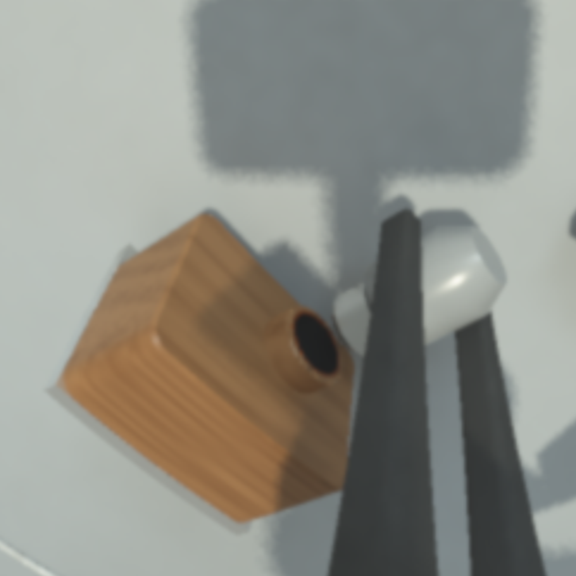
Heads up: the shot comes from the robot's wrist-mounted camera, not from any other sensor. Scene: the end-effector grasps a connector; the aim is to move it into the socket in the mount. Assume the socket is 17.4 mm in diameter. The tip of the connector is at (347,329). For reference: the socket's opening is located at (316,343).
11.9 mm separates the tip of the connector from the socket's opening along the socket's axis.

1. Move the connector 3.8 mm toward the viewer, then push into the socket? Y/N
No. That move goes the wrong way. Shift the connector 3.8 mm away from the viewer. Then push it straight in.
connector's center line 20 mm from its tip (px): (415,295)
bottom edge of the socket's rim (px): (333,373)
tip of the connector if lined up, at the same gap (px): (353,325)
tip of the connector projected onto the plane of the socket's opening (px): (310,348)
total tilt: 0 deg
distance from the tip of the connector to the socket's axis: 3.9 mm
